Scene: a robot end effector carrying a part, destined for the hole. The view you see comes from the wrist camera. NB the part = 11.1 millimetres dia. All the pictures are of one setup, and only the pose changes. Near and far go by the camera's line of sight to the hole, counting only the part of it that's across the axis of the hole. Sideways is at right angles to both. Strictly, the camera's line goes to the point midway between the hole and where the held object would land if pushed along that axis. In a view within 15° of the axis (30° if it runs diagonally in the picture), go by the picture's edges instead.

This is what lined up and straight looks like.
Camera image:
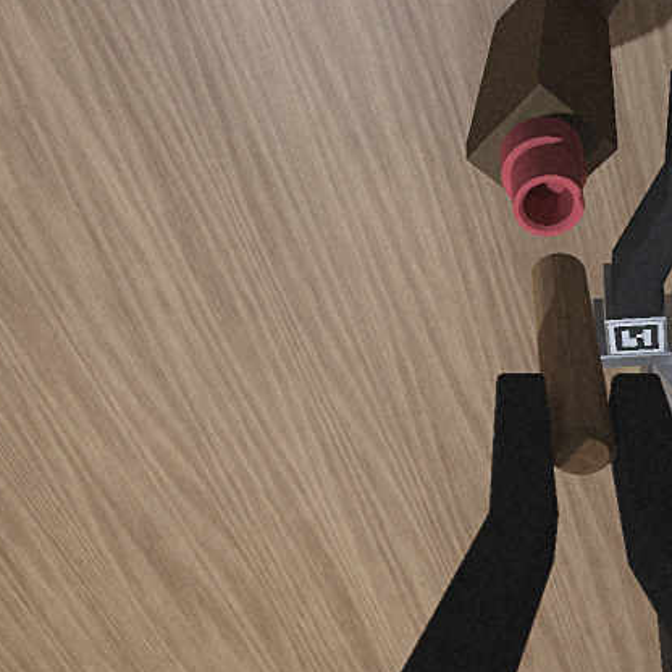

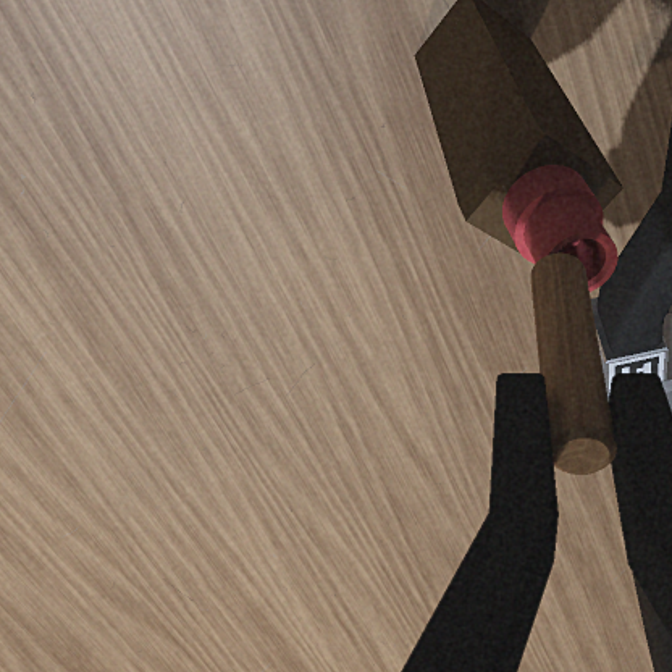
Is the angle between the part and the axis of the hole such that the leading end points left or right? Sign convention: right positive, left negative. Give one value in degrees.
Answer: 12

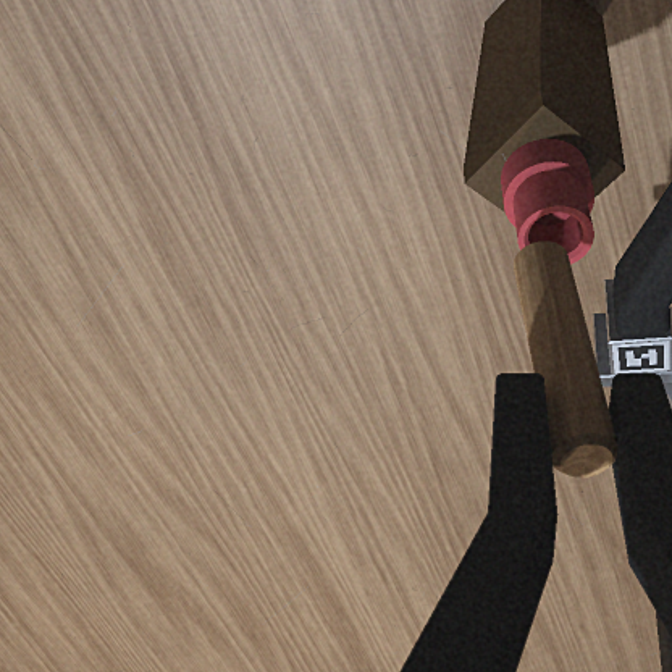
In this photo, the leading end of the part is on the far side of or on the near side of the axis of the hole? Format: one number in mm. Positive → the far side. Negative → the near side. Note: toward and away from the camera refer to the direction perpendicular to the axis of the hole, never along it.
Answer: -3.1
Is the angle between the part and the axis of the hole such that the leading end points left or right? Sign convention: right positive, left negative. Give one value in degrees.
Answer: -2

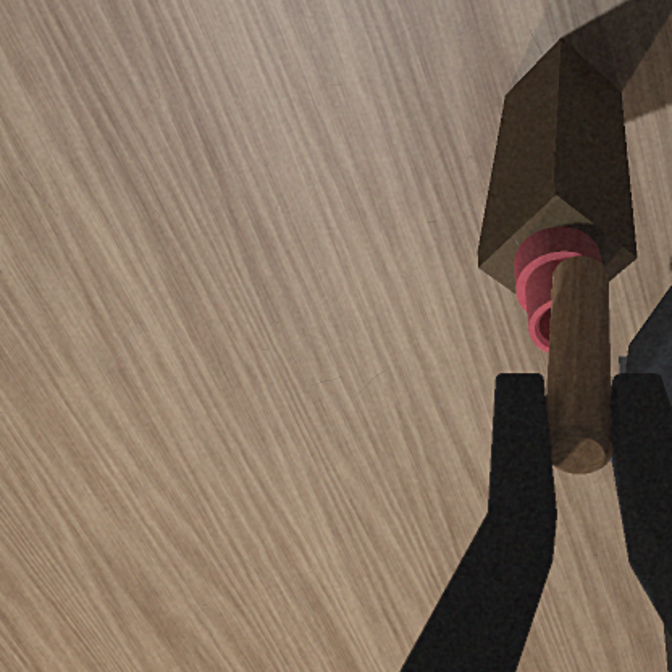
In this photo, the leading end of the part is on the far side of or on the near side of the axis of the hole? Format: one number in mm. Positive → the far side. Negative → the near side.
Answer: -13.5
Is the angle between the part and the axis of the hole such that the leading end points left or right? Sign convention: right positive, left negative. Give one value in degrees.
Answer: 6

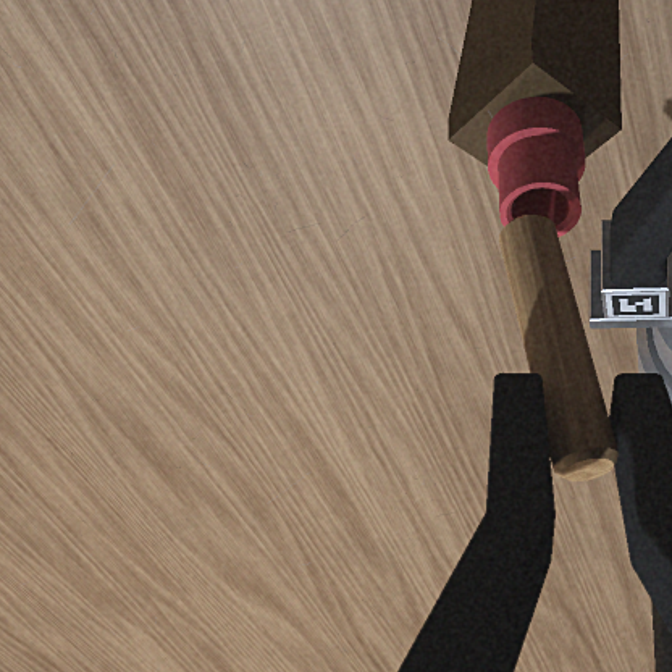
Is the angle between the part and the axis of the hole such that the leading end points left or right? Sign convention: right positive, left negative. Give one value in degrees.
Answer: -9

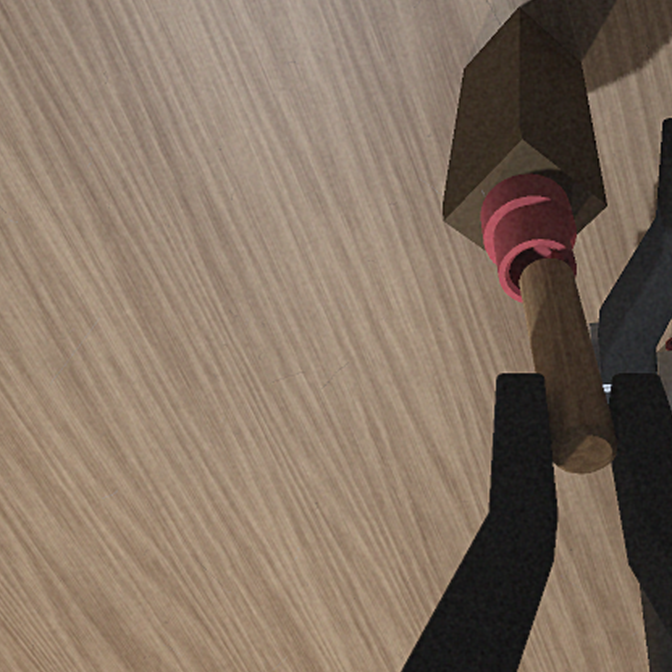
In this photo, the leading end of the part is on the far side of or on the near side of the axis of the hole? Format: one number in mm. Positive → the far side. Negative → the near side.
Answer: 1.1
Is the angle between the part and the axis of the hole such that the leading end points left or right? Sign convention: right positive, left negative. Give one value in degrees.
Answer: 0
